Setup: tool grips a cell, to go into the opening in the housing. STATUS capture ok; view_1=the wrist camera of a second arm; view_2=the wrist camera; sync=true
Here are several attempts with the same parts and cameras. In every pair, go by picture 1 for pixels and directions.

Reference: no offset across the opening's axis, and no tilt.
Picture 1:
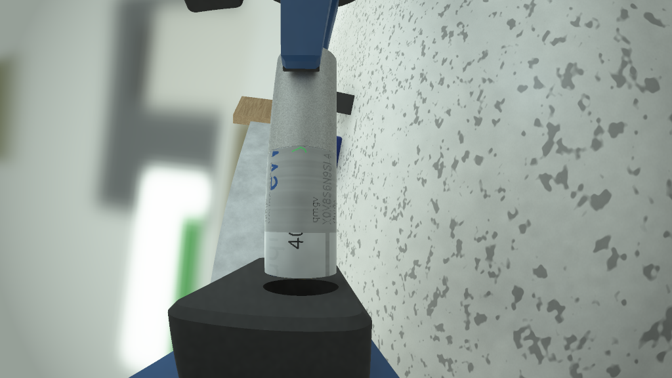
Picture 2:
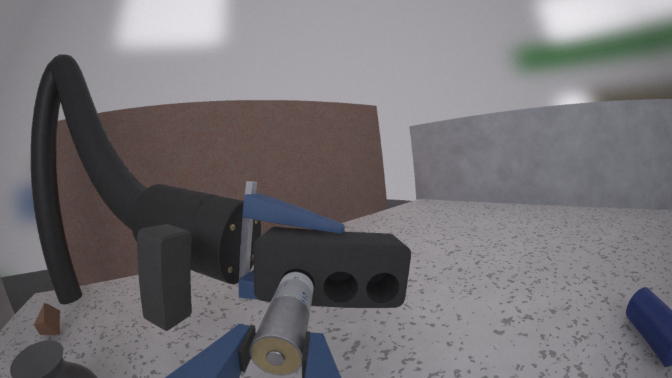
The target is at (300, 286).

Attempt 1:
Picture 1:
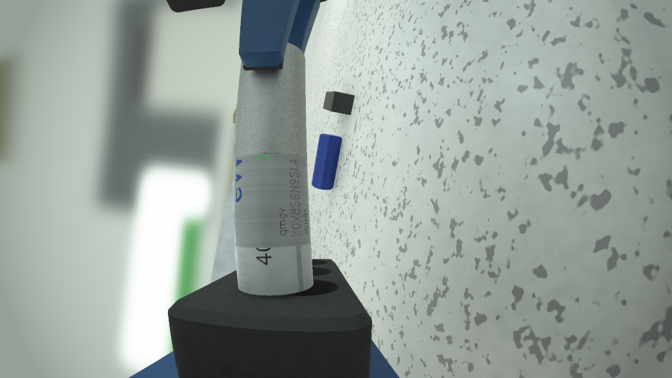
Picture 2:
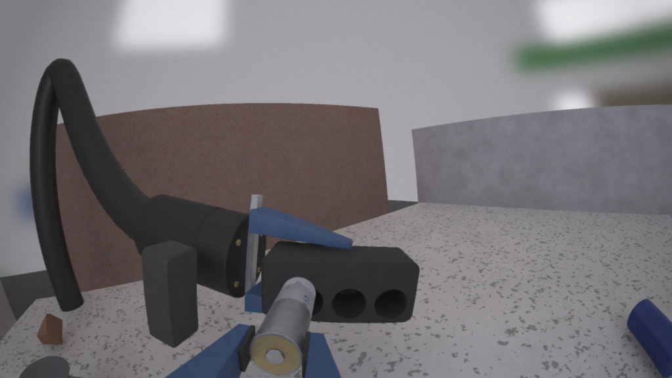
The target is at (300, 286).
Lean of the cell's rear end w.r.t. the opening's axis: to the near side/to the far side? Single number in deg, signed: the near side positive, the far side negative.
1
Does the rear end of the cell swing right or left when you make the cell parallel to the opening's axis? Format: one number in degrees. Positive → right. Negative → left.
3
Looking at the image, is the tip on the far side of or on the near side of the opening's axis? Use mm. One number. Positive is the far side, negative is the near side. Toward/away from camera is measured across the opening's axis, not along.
-3.8
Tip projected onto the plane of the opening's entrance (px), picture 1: (276, 289)
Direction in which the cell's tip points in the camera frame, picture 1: [0.06, 0.99, -0.12]

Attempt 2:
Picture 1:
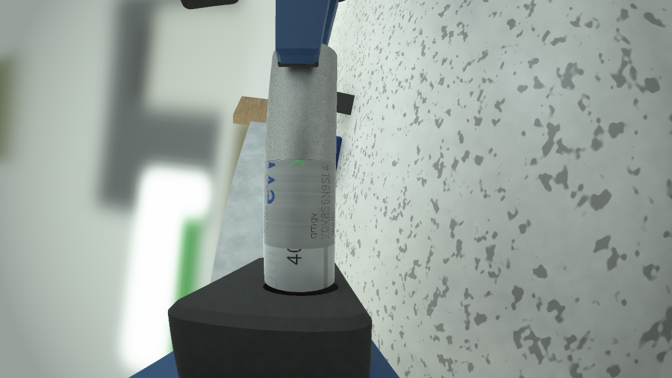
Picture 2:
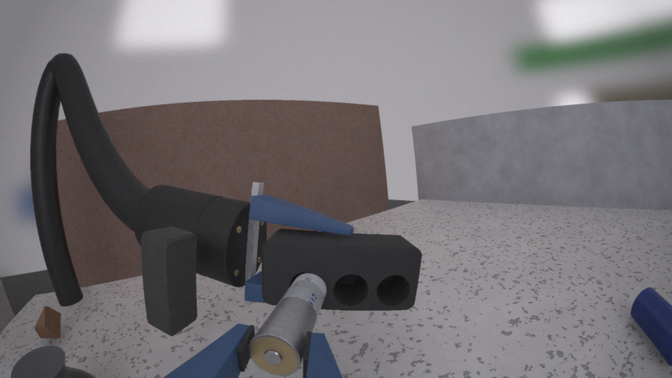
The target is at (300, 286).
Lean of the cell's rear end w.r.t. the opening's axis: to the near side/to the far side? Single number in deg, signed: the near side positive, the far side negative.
7
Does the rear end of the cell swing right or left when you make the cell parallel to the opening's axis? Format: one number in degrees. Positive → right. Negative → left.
0
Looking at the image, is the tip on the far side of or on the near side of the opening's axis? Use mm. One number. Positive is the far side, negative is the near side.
1.8
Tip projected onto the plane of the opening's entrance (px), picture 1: (299, 284)
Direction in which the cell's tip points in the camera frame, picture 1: [-0.01, 1.00, -0.03]

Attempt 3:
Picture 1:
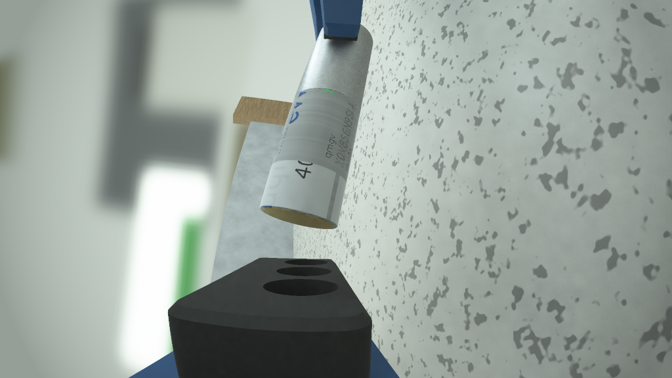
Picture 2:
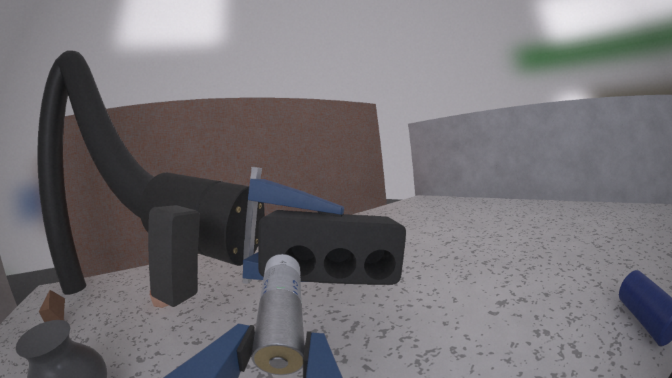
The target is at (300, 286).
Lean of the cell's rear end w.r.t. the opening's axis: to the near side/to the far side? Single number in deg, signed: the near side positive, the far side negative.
-7
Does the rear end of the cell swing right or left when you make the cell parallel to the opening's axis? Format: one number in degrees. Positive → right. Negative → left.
-12
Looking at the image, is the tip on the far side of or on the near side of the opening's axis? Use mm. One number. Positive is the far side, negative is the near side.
-8.1
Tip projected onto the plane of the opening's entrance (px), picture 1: (298, 292)
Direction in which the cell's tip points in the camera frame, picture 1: [-0.20, 0.93, -0.30]

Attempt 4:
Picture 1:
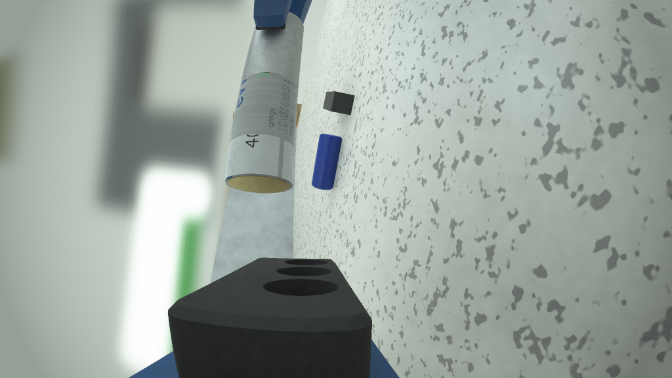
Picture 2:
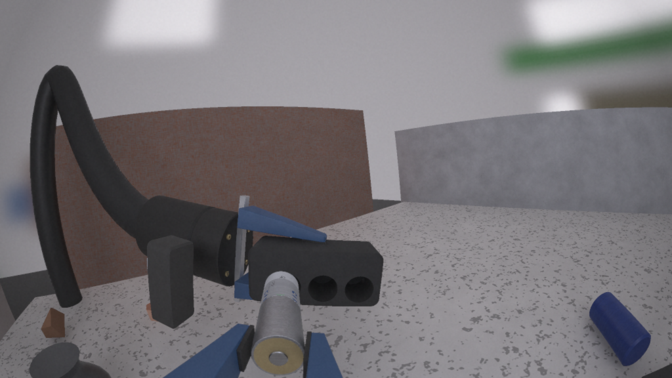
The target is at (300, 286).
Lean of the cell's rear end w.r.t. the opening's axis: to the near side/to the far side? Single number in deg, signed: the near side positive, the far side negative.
-6
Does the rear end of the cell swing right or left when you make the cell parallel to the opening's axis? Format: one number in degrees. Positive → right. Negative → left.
-1
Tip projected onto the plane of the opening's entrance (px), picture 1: (257, 284)
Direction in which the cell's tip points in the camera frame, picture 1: [0.01, 0.97, -0.26]
